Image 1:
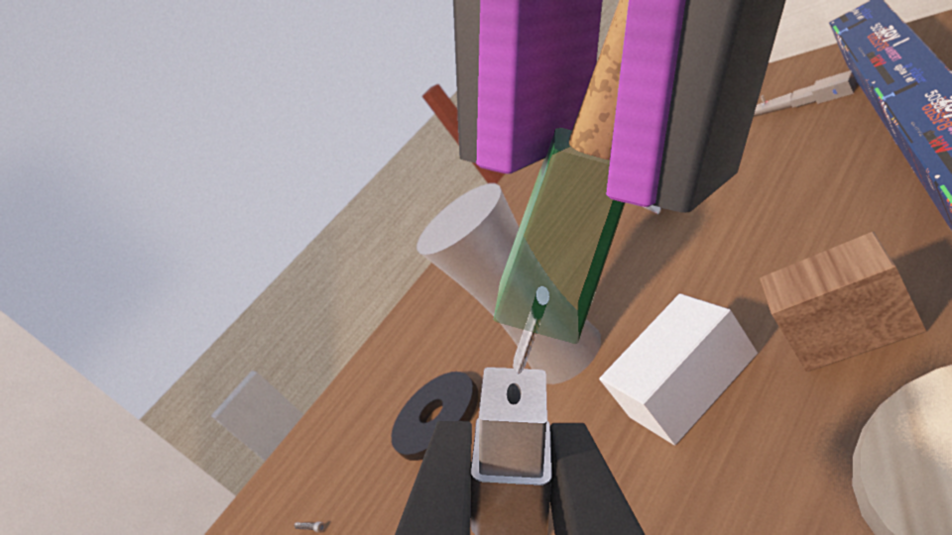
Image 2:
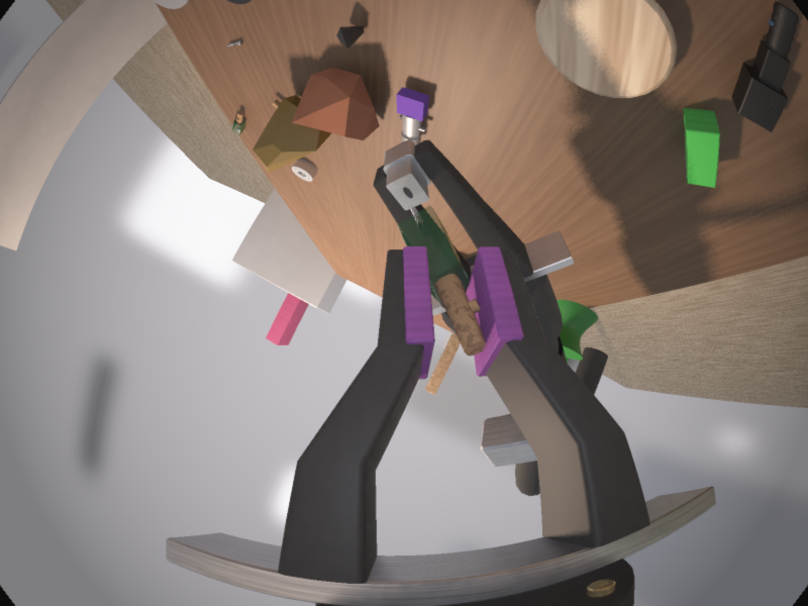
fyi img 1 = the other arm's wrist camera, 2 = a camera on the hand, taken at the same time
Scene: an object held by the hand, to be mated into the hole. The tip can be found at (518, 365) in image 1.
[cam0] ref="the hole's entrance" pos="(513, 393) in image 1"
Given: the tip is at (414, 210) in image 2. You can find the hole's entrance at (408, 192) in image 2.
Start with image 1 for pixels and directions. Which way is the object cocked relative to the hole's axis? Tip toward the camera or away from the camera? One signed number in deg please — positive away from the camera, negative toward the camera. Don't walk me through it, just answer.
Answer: +1
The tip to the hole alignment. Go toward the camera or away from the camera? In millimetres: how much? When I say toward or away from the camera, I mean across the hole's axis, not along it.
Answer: away, 3.1 mm
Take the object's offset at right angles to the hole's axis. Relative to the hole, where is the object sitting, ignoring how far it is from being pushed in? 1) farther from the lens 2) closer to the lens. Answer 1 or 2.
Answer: 2
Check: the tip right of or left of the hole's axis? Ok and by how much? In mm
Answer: right, 0.6 mm
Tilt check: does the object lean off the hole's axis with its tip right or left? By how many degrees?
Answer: left, 14°
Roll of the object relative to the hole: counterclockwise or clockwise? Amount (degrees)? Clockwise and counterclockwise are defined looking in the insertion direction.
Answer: clockwise, 2°
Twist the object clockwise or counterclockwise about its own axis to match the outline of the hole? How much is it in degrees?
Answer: counterclockwise, 2°
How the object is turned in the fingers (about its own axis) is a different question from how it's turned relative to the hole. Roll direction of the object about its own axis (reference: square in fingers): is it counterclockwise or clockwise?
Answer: counterclockwise
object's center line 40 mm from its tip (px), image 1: (593, 149)
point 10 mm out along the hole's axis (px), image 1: (515, 347)
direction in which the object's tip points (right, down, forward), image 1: [-0.24, 0.85, 0.47]
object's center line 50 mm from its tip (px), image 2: (459, 309)
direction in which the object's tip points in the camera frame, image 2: [-0.23, -0.75, 0.62]
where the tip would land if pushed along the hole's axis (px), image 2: (413, 197)
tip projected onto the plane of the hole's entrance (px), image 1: (516, 404)
